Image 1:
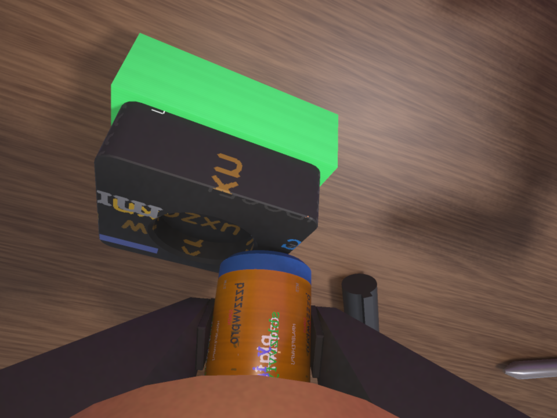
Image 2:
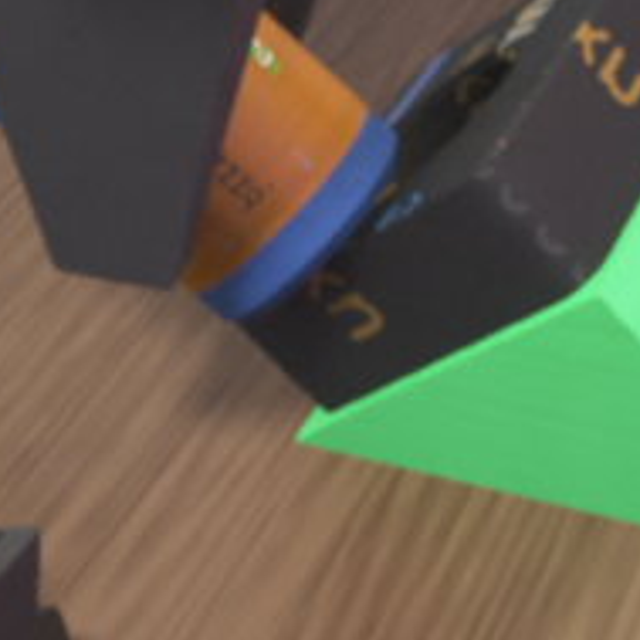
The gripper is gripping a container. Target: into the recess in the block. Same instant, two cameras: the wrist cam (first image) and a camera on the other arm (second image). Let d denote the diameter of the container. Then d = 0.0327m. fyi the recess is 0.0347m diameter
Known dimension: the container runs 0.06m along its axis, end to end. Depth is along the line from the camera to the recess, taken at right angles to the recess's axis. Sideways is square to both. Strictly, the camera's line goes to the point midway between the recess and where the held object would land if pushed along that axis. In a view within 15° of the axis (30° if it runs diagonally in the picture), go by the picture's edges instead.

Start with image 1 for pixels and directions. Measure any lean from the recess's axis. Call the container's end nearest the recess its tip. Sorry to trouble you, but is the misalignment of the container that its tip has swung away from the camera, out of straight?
No
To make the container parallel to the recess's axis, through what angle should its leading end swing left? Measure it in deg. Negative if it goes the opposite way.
-3
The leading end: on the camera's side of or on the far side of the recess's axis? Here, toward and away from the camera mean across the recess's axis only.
Far side
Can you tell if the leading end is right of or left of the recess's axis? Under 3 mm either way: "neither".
Right
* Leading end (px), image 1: (266, 265)
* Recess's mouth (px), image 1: (203, 242)
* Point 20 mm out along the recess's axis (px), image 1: (189, 298)
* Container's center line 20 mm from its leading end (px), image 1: (261, 322)
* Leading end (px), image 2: (319, 233)
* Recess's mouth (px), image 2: (417, 135)
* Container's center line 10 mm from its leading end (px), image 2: (262, 183)
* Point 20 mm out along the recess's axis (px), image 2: (319, 30)
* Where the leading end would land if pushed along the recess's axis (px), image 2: (330, 245)
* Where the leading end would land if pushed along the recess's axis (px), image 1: (266, 260)
